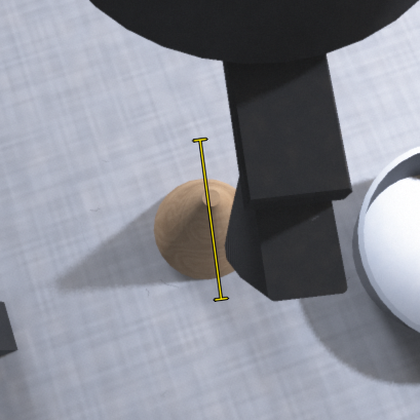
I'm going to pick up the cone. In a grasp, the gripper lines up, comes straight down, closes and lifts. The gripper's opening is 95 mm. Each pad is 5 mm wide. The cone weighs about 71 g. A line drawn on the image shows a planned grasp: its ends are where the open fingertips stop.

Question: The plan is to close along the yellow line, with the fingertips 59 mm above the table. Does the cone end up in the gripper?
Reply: Yes
